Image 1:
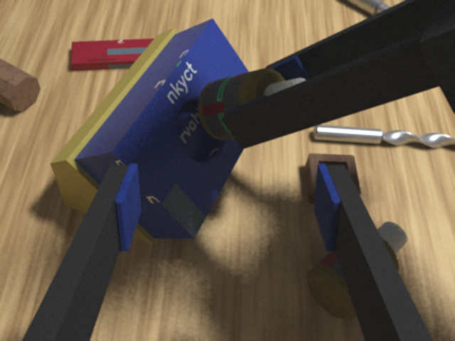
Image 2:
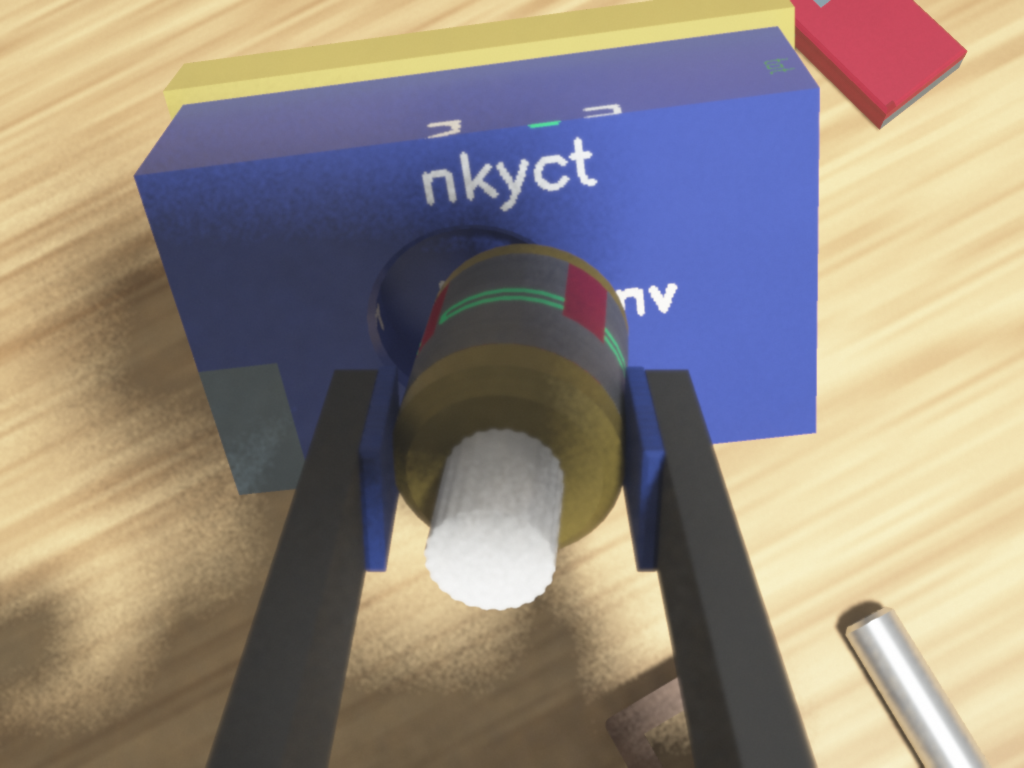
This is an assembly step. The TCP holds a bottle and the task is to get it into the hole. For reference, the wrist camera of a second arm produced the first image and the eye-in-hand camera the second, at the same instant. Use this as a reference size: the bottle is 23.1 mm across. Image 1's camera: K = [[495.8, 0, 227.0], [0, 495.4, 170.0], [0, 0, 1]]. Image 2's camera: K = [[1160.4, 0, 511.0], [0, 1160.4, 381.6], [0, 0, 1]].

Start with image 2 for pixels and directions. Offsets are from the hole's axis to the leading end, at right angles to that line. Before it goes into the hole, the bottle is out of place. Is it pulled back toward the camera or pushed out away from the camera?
Pulled back
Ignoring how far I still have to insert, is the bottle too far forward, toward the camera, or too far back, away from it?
It's too far forward.
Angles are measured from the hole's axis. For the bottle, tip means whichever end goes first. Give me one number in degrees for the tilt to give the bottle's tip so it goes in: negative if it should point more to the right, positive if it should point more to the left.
+6°
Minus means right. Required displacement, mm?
6.8 mm
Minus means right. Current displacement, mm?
-6.8 mm
